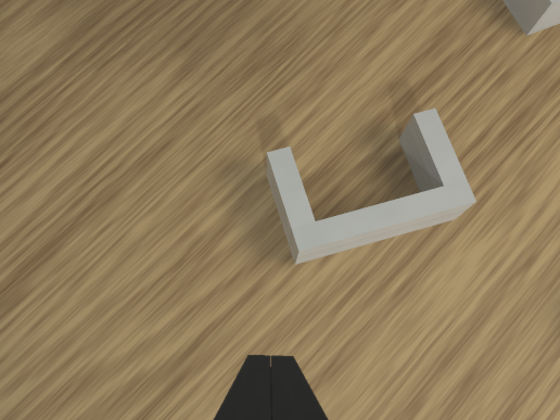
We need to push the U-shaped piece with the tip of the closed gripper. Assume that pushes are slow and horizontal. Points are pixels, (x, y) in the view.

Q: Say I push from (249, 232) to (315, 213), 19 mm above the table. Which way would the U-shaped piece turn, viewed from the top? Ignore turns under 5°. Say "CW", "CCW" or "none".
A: none
